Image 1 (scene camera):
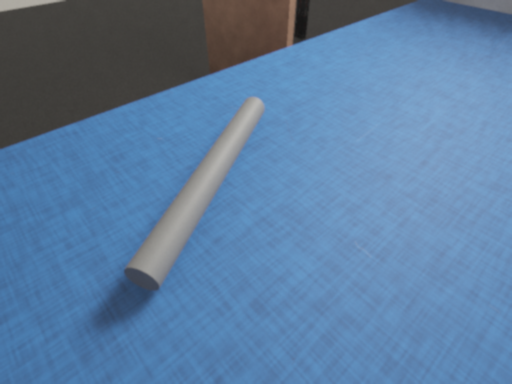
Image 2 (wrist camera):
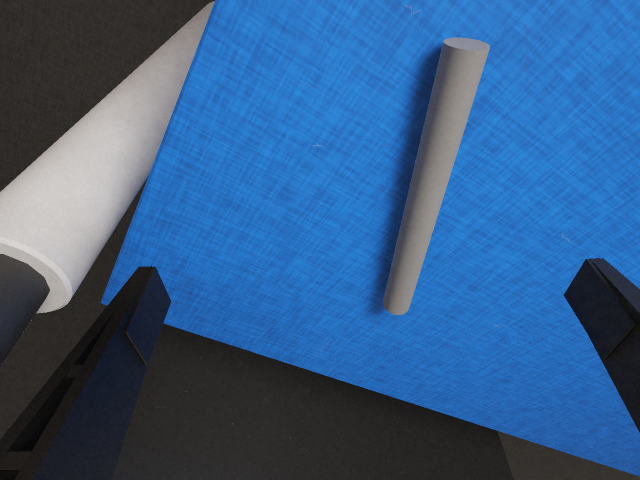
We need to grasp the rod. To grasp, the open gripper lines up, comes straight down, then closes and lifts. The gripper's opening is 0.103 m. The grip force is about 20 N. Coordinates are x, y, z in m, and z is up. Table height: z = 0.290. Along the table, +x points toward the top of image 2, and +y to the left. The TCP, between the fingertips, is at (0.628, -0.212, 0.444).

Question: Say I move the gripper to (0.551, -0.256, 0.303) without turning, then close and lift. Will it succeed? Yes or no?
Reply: Yes

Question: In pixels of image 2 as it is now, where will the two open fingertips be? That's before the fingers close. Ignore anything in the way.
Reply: (327, 203) and (482, 200)

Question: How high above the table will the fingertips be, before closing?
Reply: 0.013 m

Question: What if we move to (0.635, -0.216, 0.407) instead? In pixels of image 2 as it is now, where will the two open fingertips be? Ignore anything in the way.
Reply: (206, 182) and (537, 175)

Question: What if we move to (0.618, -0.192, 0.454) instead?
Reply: (86, 341) and (496, 335)

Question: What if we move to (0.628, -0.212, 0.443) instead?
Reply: (165, 281) and (571, 274)
